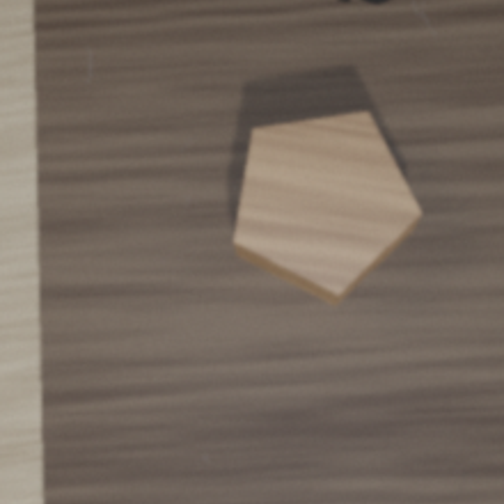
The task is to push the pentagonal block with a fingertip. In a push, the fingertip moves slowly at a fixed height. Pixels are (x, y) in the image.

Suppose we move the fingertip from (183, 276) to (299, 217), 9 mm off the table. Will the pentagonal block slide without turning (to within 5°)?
Yes
